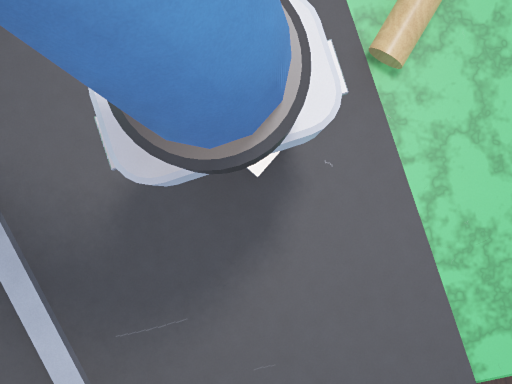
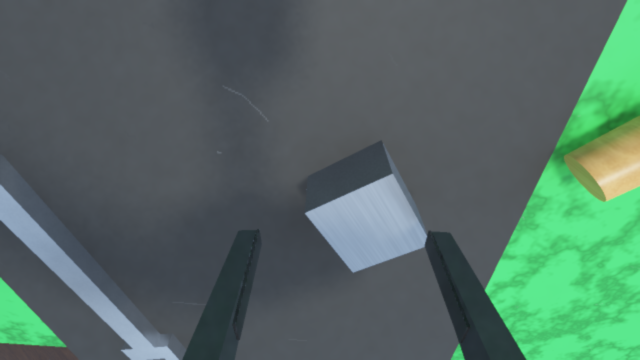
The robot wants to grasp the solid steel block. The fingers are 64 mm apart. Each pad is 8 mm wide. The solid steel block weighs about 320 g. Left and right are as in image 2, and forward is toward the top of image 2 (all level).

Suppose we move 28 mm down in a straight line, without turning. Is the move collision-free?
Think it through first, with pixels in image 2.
Path of the gripper's tip: (343, 237) to (340, 192)
Height above the table: 33 mm to 5 mm
After 7 mm, a finger hits the solid steel block at (419, 231).
Answer: No
